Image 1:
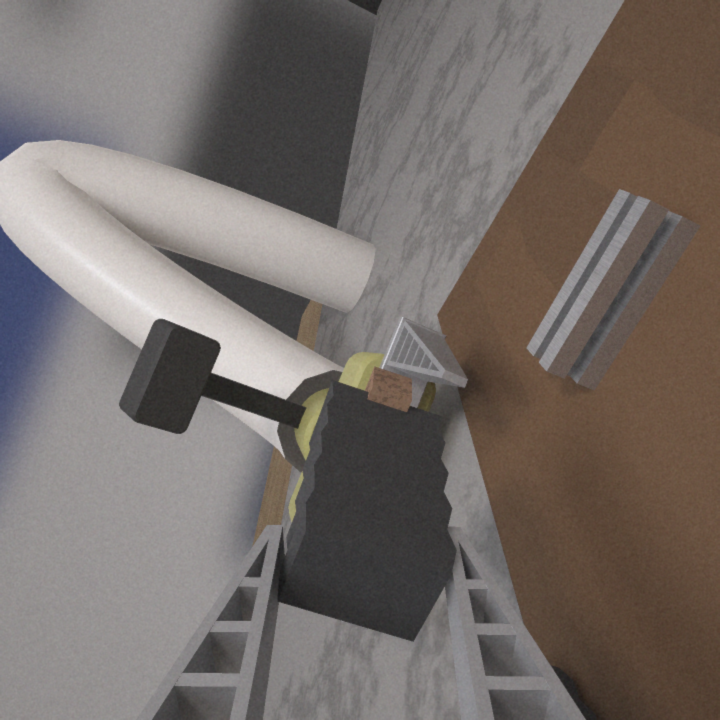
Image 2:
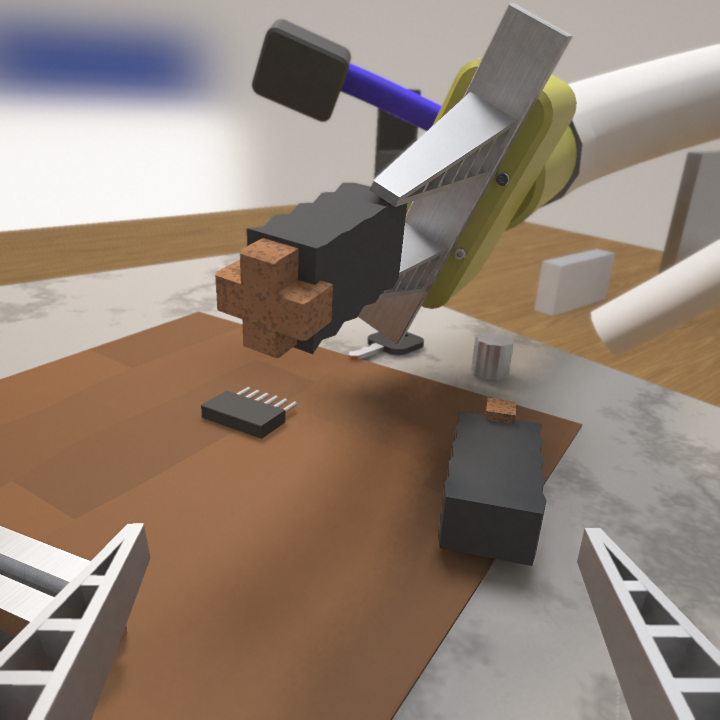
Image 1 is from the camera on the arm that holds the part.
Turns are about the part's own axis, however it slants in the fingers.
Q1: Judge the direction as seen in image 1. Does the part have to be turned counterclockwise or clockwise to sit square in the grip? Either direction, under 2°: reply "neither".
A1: counterclockwise
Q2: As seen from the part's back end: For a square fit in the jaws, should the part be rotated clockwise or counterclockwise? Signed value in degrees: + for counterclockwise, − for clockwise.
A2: +19
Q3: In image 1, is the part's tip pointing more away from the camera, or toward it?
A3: away
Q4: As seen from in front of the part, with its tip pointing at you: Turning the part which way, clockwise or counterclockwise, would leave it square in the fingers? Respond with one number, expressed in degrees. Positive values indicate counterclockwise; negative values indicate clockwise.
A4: -19
